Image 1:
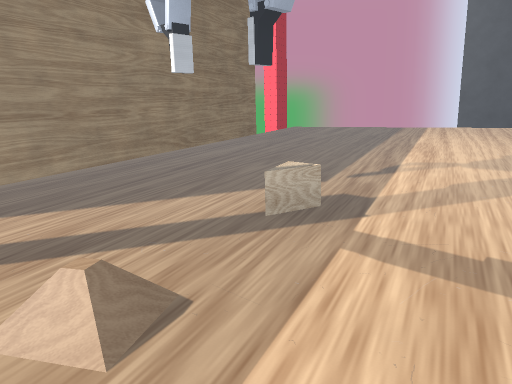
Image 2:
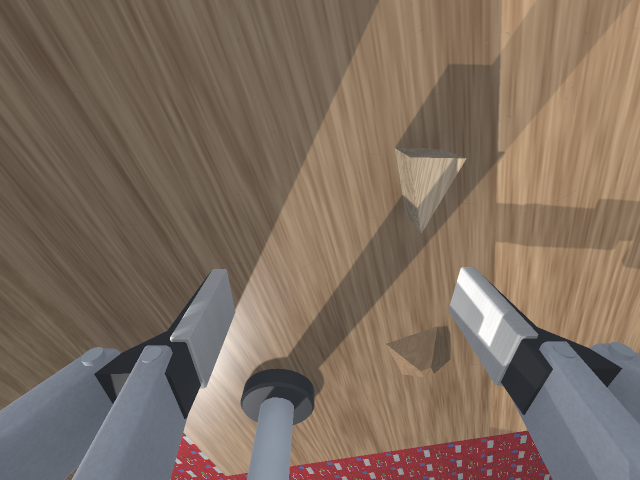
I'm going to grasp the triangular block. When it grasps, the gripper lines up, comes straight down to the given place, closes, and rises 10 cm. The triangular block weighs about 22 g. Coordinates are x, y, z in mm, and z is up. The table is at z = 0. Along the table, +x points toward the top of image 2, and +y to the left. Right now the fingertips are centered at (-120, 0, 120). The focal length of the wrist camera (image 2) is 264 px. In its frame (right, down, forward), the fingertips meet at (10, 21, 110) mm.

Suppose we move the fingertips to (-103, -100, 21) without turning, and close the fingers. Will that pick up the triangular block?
No

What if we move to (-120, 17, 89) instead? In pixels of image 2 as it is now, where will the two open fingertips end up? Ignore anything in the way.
(216, 252) and (394, 251)

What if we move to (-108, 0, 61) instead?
(257, 211) and (412, 210)

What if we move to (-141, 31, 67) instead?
(212, 263) and (359, 261)

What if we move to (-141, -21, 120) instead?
(285, 326) and (489, 324)

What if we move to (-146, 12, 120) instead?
(215, 335) and (416, 333)

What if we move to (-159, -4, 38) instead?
(275, 262) and (397, 261)

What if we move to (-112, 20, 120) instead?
(180, 275) and (410, 273)
